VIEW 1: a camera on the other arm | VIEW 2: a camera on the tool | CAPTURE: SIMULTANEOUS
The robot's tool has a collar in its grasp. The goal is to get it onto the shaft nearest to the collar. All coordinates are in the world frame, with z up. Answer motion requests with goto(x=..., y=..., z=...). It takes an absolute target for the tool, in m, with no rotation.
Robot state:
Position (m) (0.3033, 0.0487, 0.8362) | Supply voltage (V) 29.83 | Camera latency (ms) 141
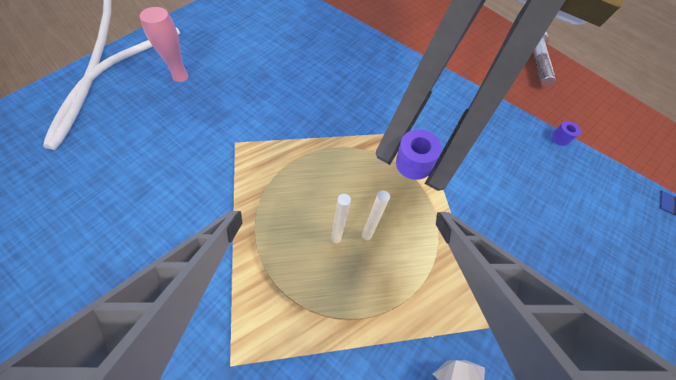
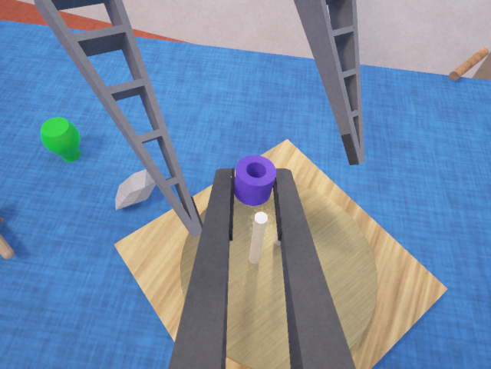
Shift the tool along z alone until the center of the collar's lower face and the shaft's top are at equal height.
goto(x=0.3033, y=0.0487, z=0.8064)

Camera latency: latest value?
141 ms

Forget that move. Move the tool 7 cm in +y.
goto(x=0.3033, y=0.1187, z=0.8362)
